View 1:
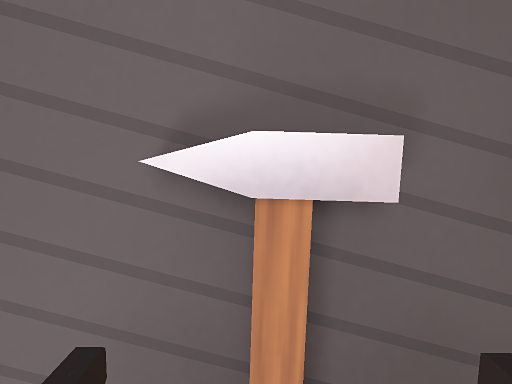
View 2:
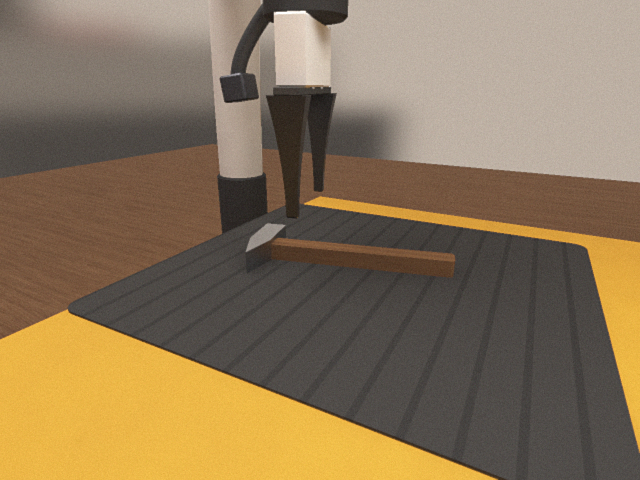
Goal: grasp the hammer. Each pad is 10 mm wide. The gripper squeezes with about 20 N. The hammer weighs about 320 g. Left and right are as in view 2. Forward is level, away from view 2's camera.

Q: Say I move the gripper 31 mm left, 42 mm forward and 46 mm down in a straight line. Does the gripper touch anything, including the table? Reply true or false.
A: true
